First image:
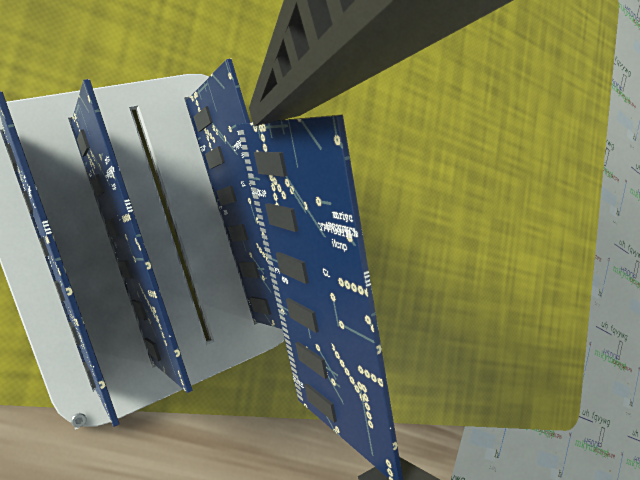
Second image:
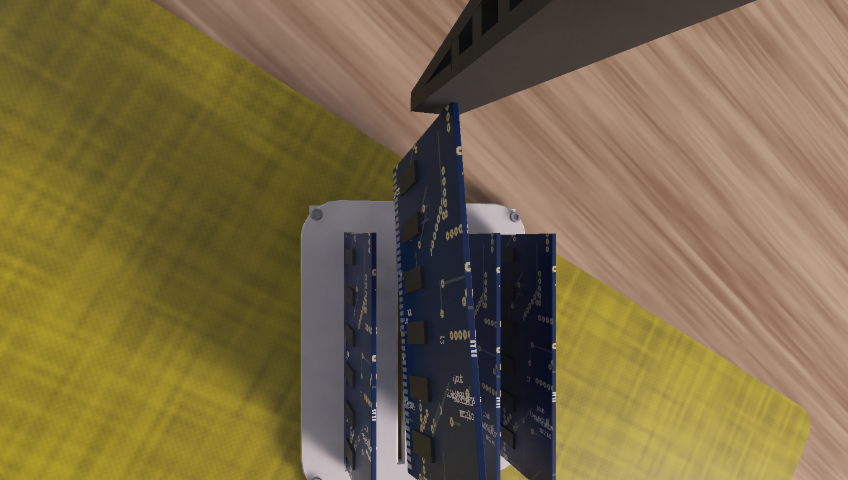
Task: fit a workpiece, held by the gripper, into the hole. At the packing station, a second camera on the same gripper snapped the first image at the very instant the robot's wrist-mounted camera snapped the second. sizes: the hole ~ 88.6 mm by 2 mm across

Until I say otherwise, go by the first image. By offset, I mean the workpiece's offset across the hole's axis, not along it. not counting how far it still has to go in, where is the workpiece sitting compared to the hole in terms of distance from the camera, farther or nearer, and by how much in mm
farther, 17.1 mm
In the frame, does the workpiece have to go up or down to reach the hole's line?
It has to go up in the frame.
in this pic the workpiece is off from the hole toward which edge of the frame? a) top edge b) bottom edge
b
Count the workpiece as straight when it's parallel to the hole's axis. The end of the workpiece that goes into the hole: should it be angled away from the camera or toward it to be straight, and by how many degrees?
Away from the camera, 2°
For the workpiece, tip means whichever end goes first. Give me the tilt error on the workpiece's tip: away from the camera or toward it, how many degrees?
Toward the camera, 2°
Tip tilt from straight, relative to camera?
2° toward the camera.
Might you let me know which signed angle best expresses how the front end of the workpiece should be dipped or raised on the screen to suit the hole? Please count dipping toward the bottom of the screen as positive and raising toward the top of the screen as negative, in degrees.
+11°
